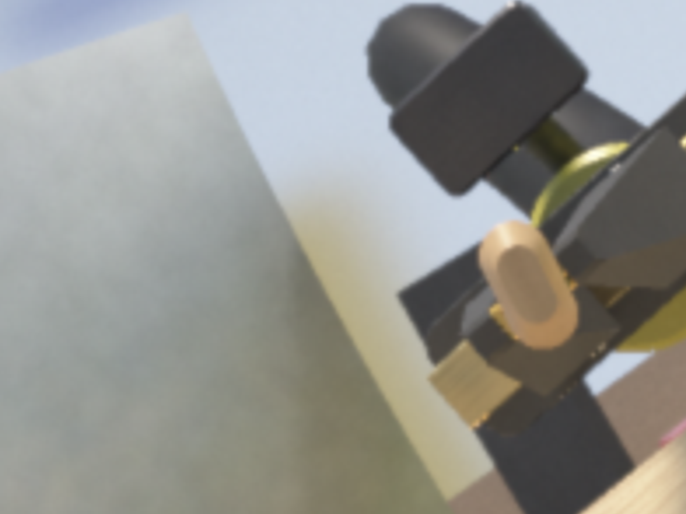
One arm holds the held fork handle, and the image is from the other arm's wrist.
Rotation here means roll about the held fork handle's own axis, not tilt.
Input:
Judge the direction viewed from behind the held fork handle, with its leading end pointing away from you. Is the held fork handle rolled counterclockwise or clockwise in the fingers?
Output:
Counterclockwise
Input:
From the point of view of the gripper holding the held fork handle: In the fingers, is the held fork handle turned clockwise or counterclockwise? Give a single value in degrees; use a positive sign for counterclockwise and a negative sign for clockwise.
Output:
16
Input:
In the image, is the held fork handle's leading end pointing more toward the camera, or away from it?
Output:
Toward
